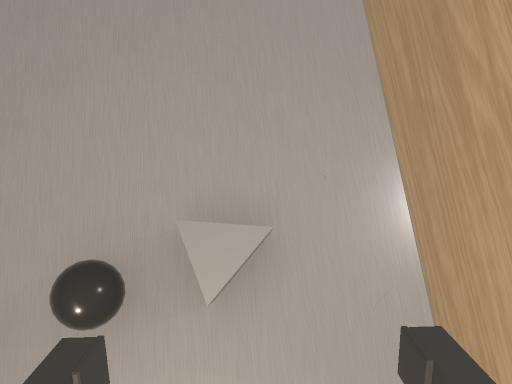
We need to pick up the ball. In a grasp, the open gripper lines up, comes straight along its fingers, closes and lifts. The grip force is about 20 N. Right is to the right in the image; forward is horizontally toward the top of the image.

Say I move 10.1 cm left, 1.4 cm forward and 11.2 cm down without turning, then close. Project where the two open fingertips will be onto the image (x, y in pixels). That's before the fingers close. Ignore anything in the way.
[24, 293] and [169, 289]

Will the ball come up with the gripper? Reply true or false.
true

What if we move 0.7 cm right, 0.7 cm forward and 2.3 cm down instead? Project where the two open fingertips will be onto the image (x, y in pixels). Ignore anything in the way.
[153, 323] and [391, 316]
